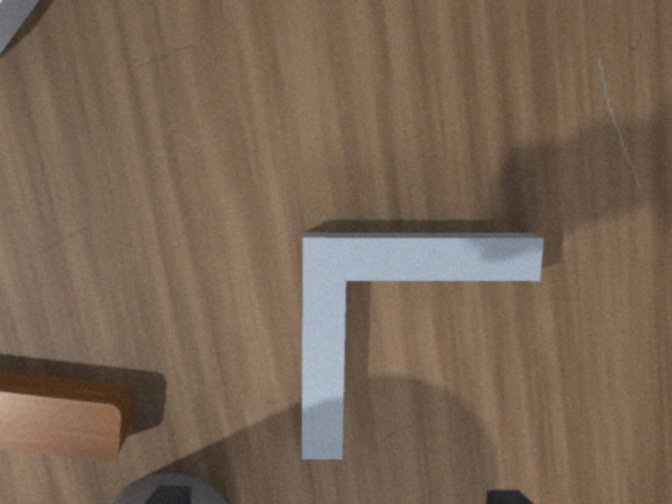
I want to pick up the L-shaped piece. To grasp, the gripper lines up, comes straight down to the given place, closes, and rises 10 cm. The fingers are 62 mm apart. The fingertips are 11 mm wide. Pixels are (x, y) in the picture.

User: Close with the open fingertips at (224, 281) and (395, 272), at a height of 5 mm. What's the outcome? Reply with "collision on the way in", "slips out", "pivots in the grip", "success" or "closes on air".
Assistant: collision on the way in
